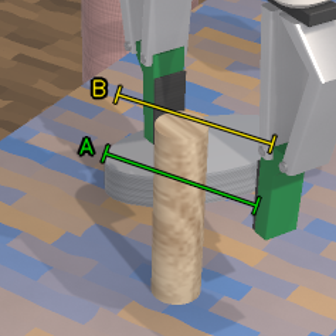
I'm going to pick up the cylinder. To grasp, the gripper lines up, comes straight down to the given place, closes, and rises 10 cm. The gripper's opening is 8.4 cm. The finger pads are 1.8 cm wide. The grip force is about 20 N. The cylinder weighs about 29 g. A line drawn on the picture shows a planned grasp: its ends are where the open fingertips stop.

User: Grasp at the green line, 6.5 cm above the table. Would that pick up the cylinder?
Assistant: Yes
